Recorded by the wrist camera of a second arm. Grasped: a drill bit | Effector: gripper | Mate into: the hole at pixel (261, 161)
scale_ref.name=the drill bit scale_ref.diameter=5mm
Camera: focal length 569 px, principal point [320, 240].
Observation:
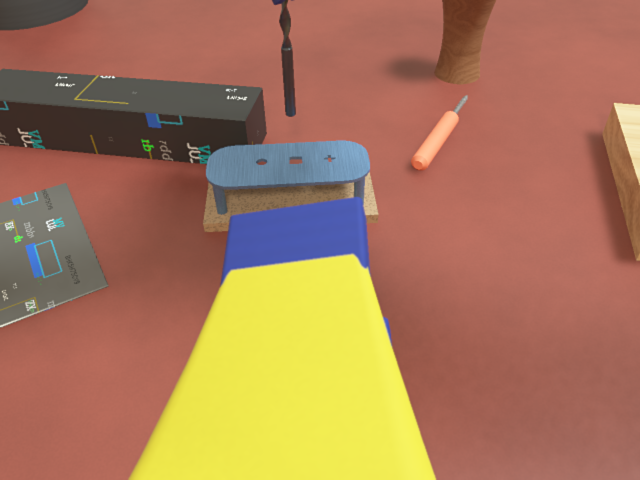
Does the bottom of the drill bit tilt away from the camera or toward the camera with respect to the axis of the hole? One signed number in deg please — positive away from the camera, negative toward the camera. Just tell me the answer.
0.0
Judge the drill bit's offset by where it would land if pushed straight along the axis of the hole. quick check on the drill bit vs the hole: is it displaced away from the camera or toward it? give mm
away from the camera, 15 mm
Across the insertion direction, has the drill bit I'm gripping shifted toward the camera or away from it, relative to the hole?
It has shifted away from the camera.
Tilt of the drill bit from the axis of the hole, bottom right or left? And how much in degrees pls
0.0 degrees
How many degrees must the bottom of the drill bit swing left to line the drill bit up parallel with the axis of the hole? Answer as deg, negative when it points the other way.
0.0
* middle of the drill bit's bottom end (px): [290, 114]
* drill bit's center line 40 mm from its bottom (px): [285, 31]
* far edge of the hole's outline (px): [261, 158]
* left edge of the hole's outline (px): [256, 162]
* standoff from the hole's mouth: 15 mm
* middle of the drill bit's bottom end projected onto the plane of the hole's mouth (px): [292, 141]
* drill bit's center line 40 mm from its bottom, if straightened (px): [285, 31]
